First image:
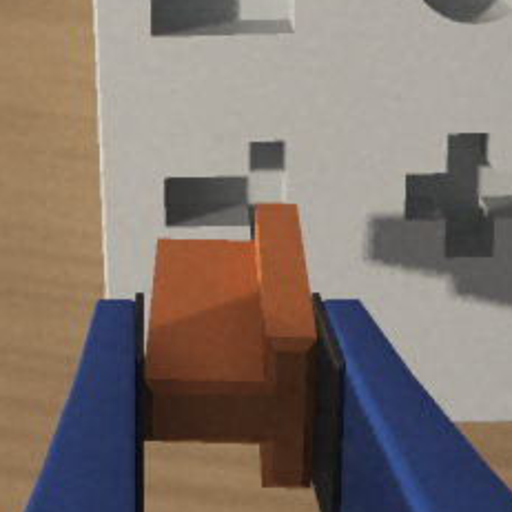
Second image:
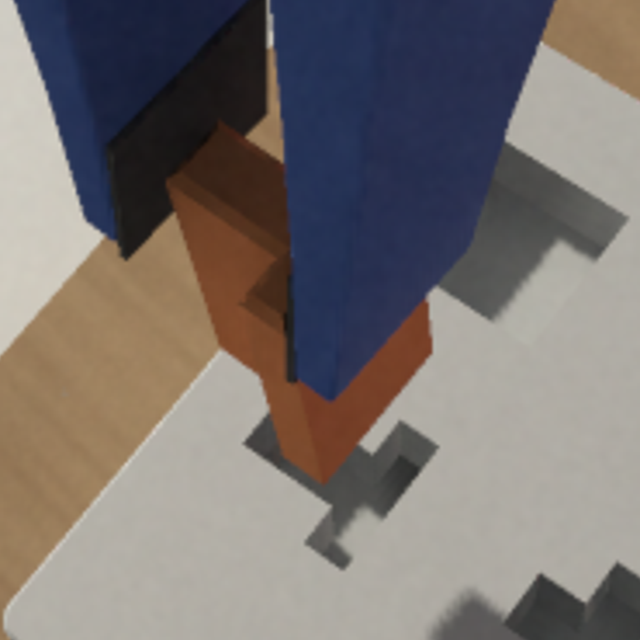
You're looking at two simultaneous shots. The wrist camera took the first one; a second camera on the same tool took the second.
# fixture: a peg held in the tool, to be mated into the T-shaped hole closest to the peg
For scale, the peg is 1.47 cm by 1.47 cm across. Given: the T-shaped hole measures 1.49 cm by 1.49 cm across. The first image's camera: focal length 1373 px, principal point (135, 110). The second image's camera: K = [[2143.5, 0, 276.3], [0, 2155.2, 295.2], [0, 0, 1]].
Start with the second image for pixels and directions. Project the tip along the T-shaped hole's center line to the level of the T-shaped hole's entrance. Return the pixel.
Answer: (318, 460)

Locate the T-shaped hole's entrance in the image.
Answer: (327, 462)

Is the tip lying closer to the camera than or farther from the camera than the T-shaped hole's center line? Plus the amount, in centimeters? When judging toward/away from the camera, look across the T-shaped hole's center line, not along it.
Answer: farther, 0.03 cm

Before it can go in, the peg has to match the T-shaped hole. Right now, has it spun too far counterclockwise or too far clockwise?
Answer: clockwise

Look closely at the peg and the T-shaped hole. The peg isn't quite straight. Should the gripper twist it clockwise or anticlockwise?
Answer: anticlockwise

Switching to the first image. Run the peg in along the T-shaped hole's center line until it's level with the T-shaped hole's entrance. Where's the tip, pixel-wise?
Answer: (219, 203)

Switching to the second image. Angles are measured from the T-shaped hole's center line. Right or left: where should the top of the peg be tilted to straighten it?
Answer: right

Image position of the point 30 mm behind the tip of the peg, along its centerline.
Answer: (272, 211)

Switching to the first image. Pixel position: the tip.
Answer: (225, 262)

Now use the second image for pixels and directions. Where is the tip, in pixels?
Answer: (311, 373)

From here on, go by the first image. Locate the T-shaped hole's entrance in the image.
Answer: (225, 201)

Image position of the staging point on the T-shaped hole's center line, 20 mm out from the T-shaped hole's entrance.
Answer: (232, 260)

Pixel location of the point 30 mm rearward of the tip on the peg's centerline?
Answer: (228, 404)

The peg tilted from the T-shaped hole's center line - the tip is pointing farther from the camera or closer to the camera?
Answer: closer
